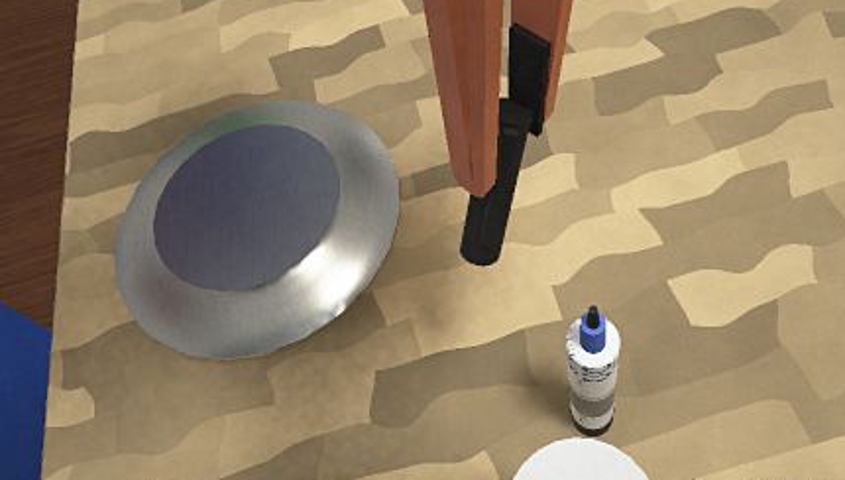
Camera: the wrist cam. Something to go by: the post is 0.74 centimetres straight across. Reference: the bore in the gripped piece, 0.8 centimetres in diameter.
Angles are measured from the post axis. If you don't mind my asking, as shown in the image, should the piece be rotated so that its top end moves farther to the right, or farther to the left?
Its top end should move 17° farther to the left.
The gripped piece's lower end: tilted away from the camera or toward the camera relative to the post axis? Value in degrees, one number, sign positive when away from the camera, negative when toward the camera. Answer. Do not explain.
-19
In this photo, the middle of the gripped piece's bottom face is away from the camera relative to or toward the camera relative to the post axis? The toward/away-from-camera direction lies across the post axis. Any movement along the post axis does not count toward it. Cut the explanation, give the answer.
Away
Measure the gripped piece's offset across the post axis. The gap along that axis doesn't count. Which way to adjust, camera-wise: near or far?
Near.
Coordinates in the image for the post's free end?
(593, 309)
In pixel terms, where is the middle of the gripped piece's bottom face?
(479, 252)
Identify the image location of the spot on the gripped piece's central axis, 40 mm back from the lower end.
(505, 128)
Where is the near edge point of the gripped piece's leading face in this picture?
(483, 267)
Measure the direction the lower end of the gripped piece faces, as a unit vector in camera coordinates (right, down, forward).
[-0.16, 0.80, 0.58]
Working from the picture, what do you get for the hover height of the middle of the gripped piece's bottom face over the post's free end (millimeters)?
2.3 mm
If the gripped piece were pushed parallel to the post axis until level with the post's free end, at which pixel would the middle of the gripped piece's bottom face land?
(480, 256)
